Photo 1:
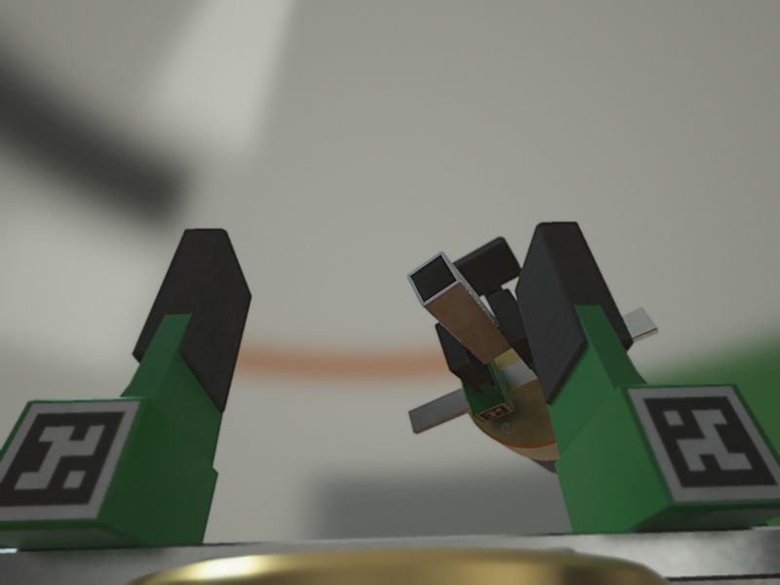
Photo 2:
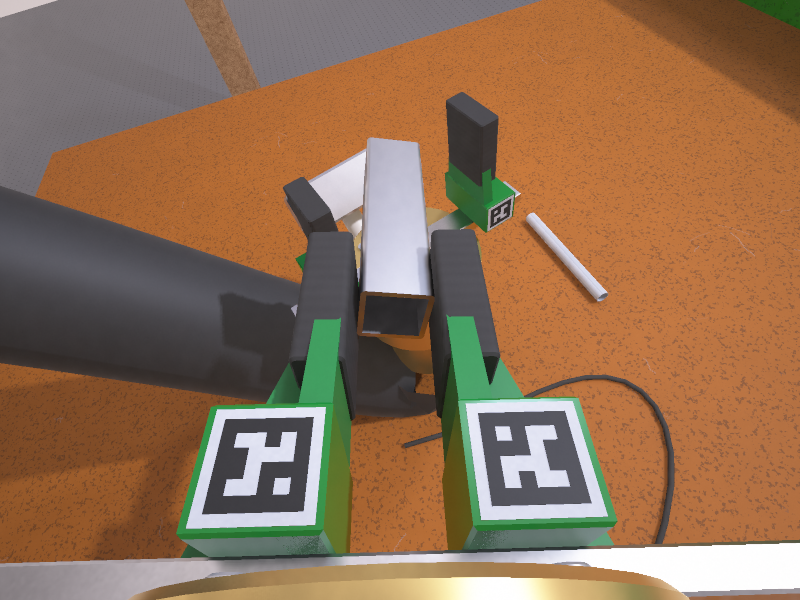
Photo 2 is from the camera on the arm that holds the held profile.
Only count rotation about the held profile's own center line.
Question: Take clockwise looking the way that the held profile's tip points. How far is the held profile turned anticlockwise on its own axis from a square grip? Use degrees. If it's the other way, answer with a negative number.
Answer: -8
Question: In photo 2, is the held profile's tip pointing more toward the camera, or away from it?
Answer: Away
